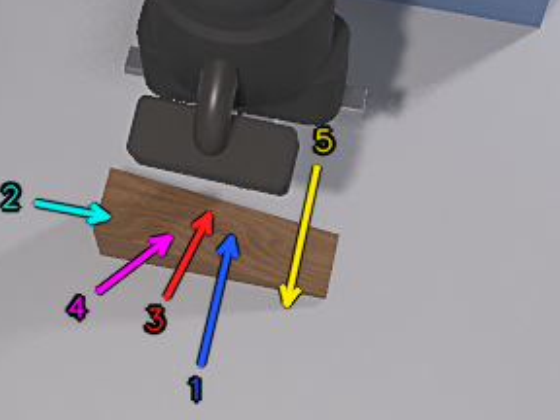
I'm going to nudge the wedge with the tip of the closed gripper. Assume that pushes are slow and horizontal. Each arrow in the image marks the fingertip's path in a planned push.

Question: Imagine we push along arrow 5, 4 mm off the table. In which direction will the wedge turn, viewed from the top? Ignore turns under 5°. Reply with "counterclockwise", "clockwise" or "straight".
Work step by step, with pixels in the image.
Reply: The push goes from (317, 167) to (287, 303).
In the image, it goes mostly down.
The center of mass is at (187, 231). Projected to the push's height, it's at (188, 236).
The push's line passes right of the center of mass.
Pushing down, right of the center of mass, turns it clockwise.
Answer: clockwise
